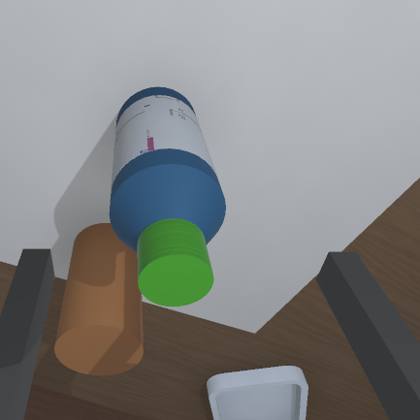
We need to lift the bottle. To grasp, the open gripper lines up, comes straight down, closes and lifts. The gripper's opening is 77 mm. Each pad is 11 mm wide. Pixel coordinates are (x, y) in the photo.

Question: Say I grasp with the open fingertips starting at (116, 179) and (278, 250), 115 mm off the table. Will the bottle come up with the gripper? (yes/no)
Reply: no
